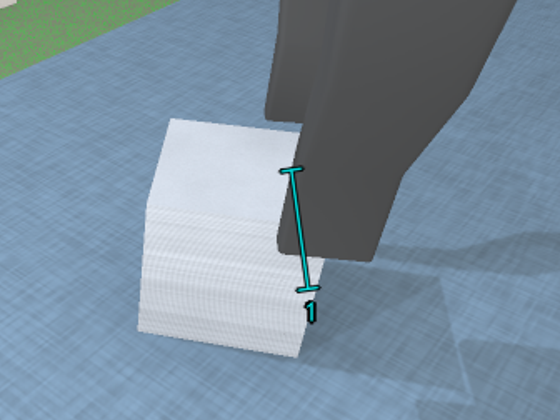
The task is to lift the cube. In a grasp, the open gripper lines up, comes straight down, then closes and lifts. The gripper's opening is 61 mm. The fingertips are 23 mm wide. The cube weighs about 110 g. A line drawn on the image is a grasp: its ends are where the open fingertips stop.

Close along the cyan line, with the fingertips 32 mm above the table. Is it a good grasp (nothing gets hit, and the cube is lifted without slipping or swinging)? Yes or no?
Yes
